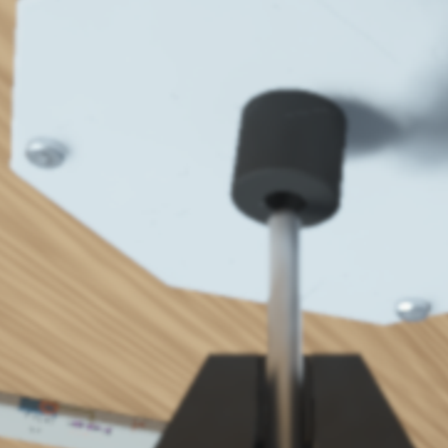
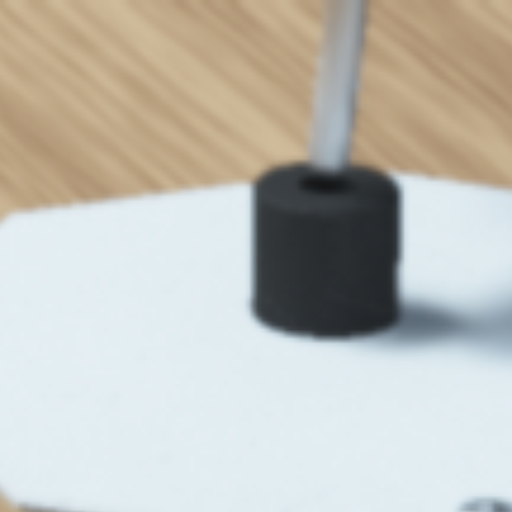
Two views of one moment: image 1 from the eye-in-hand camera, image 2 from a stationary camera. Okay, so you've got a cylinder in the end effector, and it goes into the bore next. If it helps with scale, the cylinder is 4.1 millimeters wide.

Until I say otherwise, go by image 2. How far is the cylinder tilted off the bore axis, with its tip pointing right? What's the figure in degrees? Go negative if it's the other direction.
-5
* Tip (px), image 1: [284, 211]
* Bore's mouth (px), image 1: [285, 202]
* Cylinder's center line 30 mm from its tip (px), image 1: [284, 429]
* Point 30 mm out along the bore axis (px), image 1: [262, 418]
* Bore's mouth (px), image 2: [327, 184]
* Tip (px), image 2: [327, 176]
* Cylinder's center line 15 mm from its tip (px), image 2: [344, 26]
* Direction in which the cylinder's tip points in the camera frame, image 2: [-0.15, 0.86, 0.49]
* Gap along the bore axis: 1.1 mm
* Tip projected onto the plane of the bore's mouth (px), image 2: [327, 187]
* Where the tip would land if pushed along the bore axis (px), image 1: [285, 205]
